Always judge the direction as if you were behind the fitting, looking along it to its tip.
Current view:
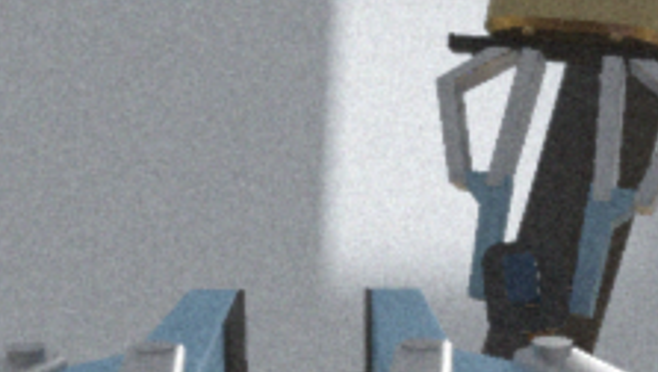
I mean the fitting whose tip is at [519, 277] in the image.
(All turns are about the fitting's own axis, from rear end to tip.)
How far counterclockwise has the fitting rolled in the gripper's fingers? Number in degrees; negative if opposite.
-17
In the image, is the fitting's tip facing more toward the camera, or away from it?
Toward
